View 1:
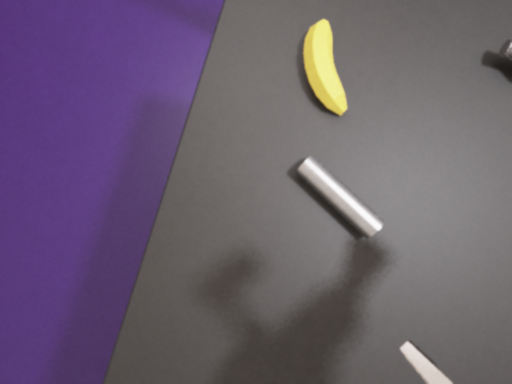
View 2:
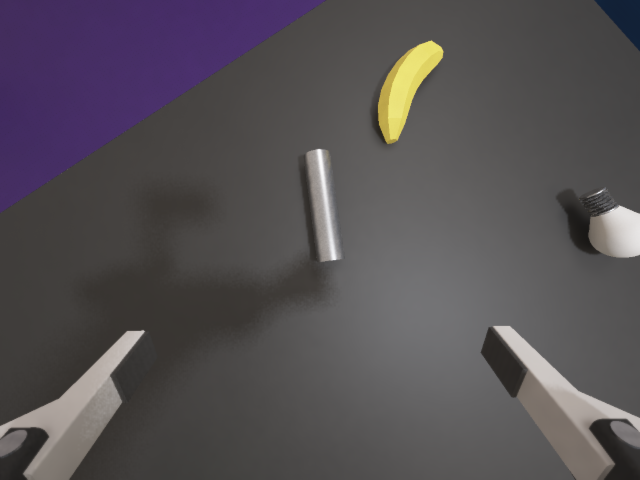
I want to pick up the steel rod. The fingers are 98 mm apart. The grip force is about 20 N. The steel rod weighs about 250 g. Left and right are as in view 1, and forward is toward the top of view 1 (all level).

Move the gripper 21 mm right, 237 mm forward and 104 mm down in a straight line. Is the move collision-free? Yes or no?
Yes
